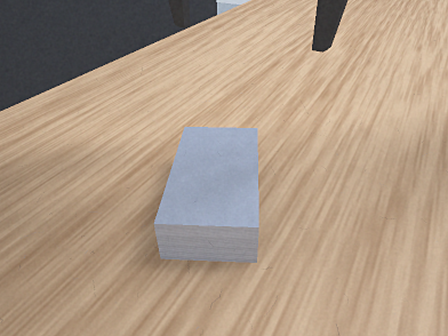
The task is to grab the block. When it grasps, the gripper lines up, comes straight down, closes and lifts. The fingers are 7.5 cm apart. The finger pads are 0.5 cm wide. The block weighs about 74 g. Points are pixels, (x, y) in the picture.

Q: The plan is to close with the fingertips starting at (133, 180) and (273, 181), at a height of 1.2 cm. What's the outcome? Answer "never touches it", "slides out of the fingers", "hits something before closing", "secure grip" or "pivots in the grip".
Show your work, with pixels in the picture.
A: Way in: clear.
The fingers overlap it by 1.1 cm from their tips.
Width at the pads: 4.3 cm
Once gripped, the pads press on it head-on.
Weight: about 74 g
Center of mass: (215, 184), 0.3 cm horizontally from the middle of where it's gripped
The pads can hold that.
Answer: secure grip
